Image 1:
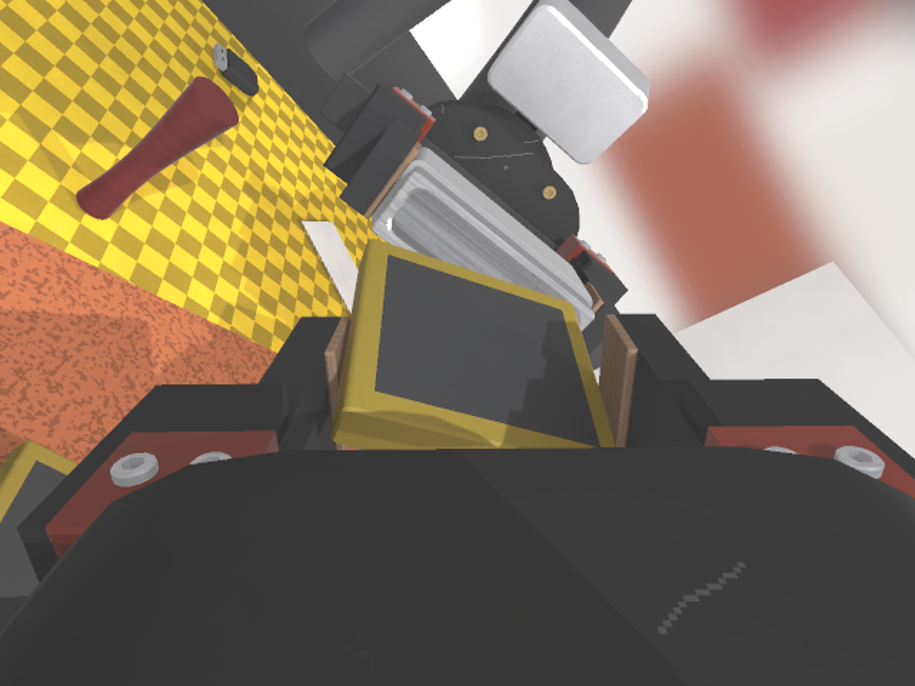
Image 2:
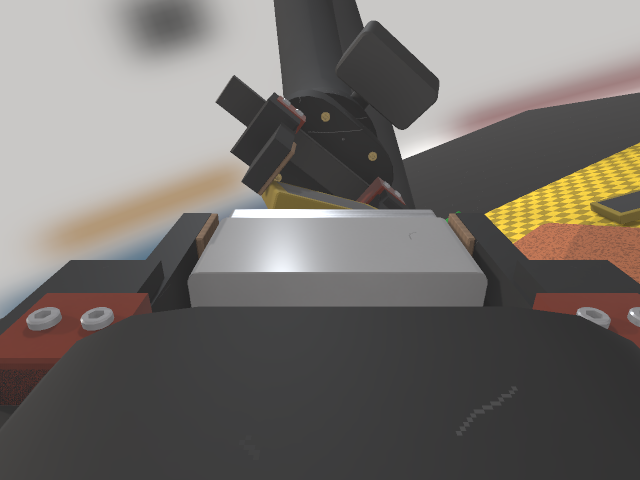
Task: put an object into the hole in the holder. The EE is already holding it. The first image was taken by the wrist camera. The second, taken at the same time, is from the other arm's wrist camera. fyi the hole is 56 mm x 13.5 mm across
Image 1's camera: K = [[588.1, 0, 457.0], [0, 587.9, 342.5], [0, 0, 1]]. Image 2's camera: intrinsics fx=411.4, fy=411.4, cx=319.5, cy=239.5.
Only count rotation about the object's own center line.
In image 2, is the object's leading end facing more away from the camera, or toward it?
toward

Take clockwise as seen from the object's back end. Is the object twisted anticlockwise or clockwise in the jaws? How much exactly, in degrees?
clockwise, 22.7°
